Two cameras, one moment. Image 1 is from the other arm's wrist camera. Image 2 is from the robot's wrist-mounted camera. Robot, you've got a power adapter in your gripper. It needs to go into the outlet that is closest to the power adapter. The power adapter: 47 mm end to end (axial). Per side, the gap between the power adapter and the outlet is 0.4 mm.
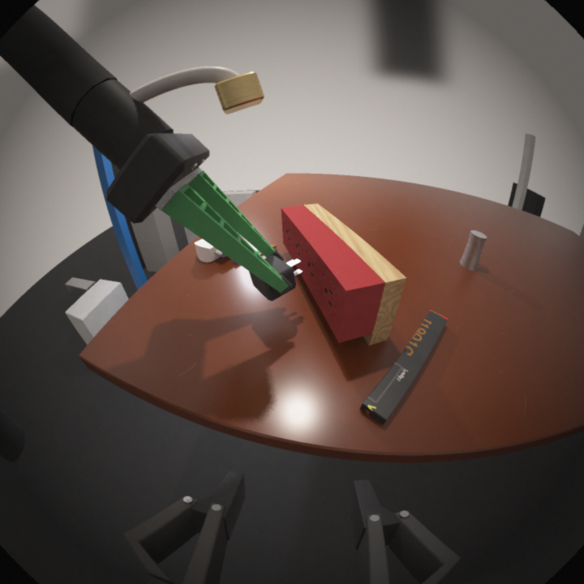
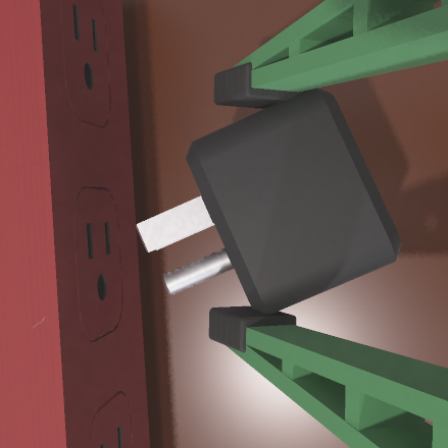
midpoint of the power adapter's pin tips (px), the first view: [297, 263]
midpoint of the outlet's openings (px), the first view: [310, 267]
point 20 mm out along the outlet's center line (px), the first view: [292, 270]
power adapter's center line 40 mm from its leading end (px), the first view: [264, 281]
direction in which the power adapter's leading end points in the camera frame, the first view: [0.80, -0.47, 0.37]
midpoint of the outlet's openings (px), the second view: [100, 261]
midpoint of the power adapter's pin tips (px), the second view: [155, 260]
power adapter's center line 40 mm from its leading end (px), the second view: [328, 184]
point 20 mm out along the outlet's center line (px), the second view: [185, 257]
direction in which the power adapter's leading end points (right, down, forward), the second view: [-0.91, 0.41, 0.09]
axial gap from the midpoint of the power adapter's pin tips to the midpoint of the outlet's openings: 15.0 mm
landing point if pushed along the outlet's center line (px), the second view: [89, 263]
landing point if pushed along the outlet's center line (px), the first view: [310, 261]
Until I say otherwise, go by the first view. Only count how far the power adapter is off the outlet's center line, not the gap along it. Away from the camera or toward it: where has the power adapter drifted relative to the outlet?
Toward it
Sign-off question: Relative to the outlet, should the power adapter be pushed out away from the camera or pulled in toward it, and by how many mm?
Out away from the camera, 4.3 mm
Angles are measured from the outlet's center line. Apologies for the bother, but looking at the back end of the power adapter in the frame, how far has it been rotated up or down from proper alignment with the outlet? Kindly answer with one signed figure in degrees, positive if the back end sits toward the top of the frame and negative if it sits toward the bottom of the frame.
-17°
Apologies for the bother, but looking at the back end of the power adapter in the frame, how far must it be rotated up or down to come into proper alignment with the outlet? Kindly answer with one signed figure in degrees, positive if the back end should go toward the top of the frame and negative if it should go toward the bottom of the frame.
+17°
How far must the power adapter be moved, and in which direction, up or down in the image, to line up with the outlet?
6.6 mm down
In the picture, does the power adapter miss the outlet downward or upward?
It misses upward in the picture.
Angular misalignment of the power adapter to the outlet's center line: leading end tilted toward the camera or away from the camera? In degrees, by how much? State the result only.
away, 14 degrees
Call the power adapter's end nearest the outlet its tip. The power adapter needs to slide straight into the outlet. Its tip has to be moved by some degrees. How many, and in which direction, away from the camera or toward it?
14 degrees, toward the camera.
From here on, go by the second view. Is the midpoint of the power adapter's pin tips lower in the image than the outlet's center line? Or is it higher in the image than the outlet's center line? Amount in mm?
lower, 0.4 mm
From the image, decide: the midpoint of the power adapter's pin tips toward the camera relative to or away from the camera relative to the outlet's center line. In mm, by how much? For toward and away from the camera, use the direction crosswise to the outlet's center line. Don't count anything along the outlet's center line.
toward, 7.8 mm
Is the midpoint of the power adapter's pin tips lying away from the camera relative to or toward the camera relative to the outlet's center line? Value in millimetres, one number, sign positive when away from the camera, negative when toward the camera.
-7.8
